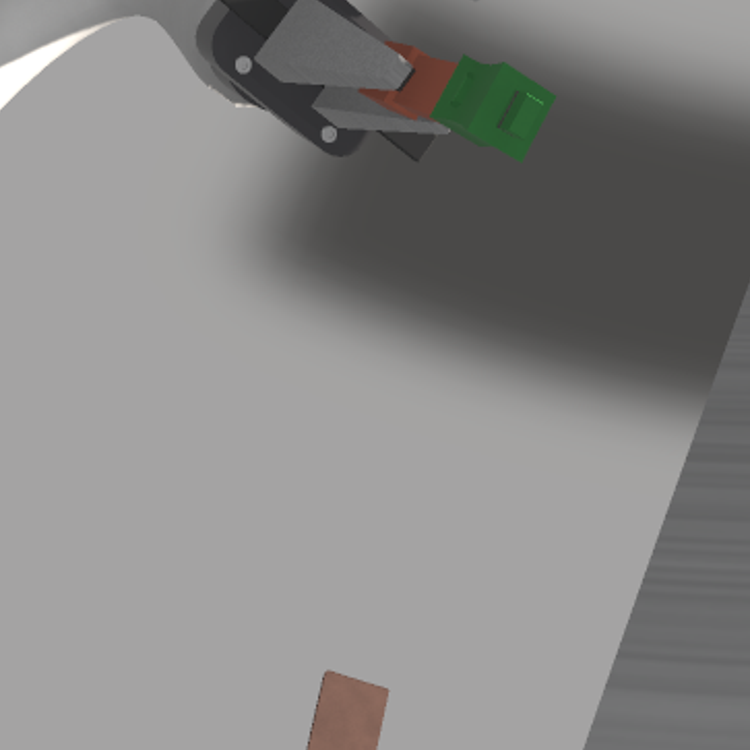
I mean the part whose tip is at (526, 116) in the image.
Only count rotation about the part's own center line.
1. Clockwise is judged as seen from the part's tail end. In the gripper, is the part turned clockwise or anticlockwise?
clockwise
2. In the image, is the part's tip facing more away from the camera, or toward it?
toward
